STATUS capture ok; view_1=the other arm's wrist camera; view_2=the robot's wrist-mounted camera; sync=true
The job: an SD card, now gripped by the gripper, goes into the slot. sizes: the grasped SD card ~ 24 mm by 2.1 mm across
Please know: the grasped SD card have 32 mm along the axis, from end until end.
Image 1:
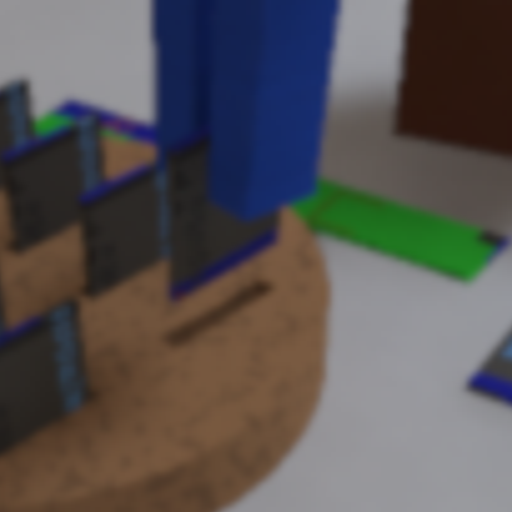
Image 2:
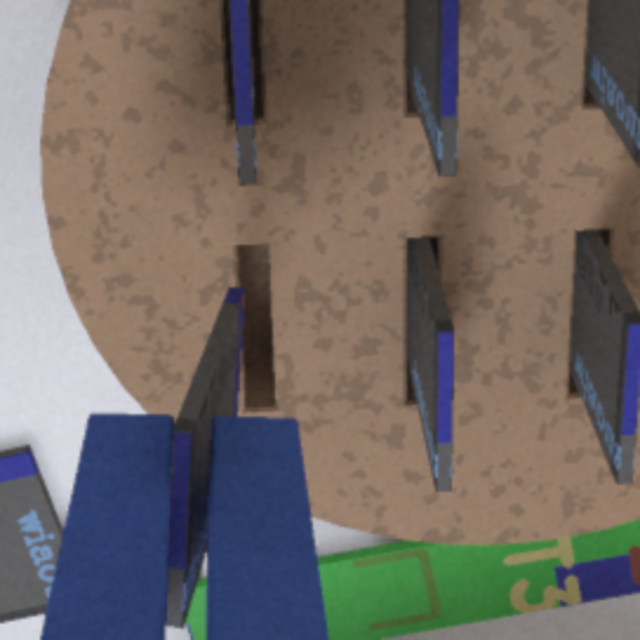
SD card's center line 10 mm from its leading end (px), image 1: (225, 227)
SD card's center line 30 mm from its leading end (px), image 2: (182, 520)

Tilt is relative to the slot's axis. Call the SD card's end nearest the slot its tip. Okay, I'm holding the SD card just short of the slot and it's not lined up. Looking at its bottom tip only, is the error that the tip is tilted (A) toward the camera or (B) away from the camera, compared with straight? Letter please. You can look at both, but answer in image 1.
B
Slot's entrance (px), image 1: (217, 312)
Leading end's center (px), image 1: (223, 270)
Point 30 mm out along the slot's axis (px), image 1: (214, 160)
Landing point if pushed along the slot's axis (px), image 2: (232, 321)
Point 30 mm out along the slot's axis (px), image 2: (261, 483)
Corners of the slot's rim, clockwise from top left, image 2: (236, 246), (269, 245), (276, 408), (245, 409)

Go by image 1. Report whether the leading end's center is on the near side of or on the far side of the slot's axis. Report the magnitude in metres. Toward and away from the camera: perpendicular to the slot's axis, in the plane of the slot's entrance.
Near side, 0.0033 m

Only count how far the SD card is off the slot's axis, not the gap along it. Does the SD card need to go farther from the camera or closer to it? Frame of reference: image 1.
Farther from the camera, by 3.3 mm.
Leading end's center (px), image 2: (232, 371)
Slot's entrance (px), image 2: (256, 329)
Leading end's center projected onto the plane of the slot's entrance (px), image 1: (224, 322)
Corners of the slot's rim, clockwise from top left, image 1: (158, 338), (257, 278), (274, 287), (174, 347)

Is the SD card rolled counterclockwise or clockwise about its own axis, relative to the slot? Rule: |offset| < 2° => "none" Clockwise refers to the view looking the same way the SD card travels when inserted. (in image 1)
Clockwise

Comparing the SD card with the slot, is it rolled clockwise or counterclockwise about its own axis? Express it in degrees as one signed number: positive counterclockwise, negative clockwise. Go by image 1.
-5
